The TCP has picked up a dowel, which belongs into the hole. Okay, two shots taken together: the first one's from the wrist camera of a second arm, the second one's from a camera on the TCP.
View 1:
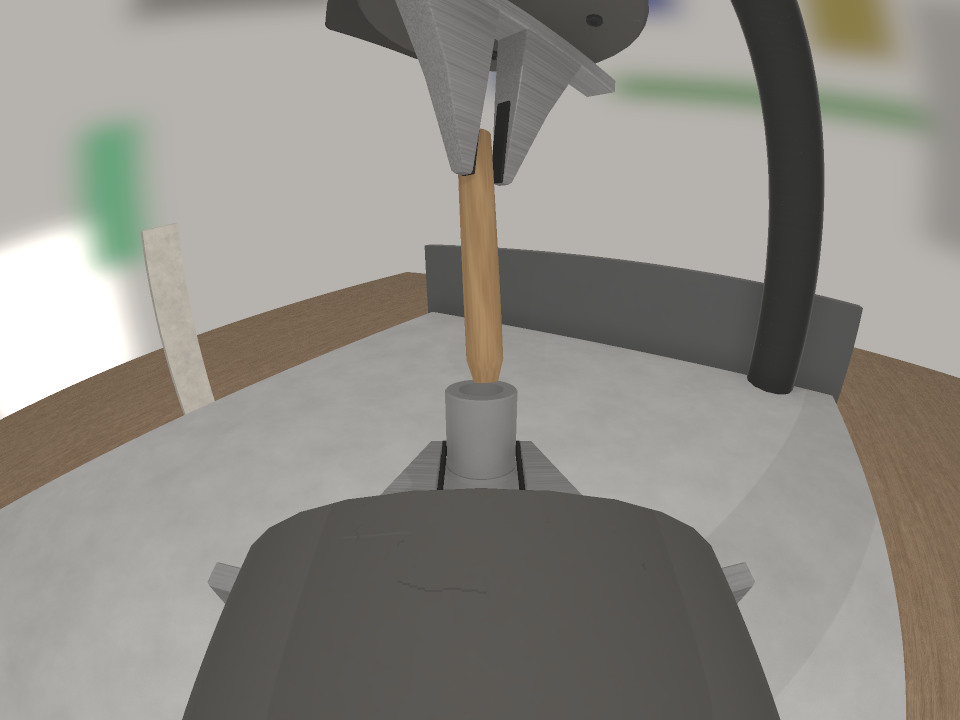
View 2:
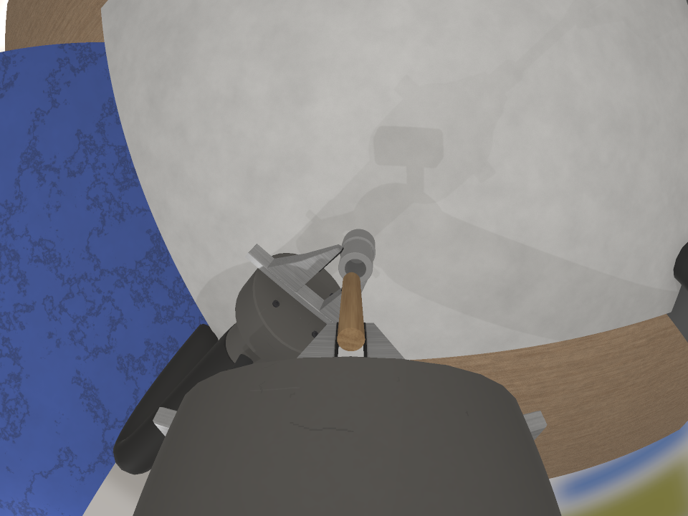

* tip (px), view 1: (485, 381)
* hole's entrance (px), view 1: (481, 389)
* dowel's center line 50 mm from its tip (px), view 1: (476, 187)
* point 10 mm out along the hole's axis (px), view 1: (481, 351)
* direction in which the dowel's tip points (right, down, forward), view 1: [0.05, 1.00, 0.07]
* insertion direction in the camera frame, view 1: [0.00, 0.97, 0.23]
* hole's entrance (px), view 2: (355, 268)
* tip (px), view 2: (351, 277)
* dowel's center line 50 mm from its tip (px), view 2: (351, 318)
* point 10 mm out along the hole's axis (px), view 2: (354, 276)
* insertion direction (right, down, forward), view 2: [0.10, -0.39, 0.92]
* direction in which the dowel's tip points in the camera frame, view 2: [0.02, -0.25, 0.97]
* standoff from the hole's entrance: 3.3 mm
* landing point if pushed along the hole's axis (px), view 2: (352, 274)
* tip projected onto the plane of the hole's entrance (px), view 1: (485, 393)
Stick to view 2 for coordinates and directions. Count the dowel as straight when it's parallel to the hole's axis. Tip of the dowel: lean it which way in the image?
Right
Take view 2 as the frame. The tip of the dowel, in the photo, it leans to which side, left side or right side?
left
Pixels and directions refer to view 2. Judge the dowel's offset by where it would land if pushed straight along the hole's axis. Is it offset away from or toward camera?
Away
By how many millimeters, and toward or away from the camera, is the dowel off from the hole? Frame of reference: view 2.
4.0 mm away from the camera.
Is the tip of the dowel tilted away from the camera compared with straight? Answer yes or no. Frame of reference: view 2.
yes
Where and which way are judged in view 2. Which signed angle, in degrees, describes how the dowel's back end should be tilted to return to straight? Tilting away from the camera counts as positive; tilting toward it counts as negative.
+9°
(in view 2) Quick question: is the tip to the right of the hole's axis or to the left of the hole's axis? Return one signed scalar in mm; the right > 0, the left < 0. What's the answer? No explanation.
-1.4
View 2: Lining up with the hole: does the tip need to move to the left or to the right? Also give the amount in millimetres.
right, 1.4 mm
